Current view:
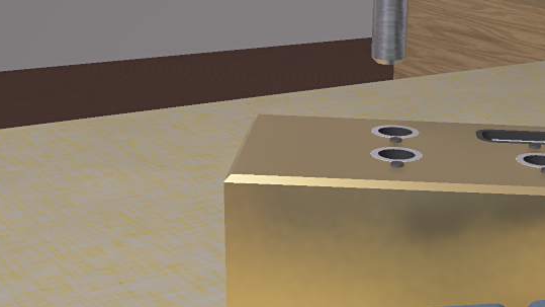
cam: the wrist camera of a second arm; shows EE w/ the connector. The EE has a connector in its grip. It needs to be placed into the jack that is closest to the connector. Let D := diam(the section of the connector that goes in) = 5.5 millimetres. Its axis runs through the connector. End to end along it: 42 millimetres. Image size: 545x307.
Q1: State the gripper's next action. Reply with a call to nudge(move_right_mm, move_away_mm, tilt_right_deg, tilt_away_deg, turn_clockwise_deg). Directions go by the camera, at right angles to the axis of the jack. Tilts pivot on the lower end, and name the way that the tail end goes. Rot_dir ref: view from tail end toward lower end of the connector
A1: nudge(1.6, 1.7, 1, -1, 0)
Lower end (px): (388, 62)
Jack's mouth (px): (395, 131)
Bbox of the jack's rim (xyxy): [378, 127, 412, 136]
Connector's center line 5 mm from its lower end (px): (389, 30)
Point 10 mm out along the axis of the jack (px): (398, 70)
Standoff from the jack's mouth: 1.16 cm
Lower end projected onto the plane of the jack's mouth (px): (385, 133)
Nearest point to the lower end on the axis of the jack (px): (398, 60)
